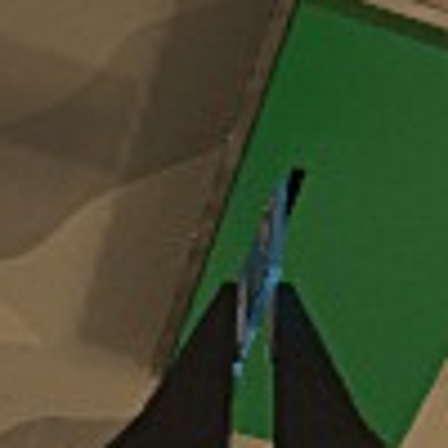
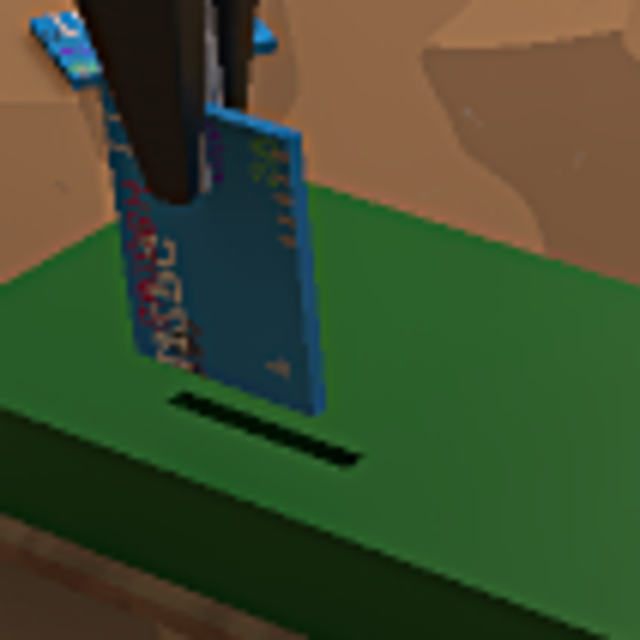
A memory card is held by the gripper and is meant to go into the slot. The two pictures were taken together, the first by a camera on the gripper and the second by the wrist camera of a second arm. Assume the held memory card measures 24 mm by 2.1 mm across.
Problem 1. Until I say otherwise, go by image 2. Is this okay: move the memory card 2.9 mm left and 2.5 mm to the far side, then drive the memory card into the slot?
Not yet. That move goes the wrong way. Shift the memory card 2.9 mm right and 2.5 mm to the far side. Then slide it straight in.
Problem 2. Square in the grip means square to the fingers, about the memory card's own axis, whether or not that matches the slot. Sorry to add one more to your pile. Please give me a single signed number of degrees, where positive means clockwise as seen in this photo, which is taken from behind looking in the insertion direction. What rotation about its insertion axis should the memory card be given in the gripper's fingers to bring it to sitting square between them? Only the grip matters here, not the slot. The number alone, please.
-18.0
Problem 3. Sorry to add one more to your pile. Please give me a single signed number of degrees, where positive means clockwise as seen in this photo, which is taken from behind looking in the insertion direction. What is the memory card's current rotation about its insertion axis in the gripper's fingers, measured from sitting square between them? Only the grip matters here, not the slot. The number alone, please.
18.0
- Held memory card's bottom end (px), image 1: [261, 231]
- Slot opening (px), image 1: [280, 219]
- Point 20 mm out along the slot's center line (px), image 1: [277, 269]
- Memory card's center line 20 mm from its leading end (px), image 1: [257, 284]
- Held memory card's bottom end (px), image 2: [230, 381]
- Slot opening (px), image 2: [264, 429]
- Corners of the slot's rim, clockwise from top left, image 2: [165, 402], [184, 390], [365, 456], [348, 469]
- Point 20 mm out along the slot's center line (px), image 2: [246, 266]
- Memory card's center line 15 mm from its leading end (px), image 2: [215, 256]
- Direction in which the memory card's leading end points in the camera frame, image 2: [-0.04, 0.85, 0.53]
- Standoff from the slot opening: 8.0 mm
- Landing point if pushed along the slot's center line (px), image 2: [237, 445]
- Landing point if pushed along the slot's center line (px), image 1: [263, 212]
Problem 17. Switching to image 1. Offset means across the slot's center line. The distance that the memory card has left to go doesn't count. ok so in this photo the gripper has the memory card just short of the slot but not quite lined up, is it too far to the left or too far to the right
too far to the left
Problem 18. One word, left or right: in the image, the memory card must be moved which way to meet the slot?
right
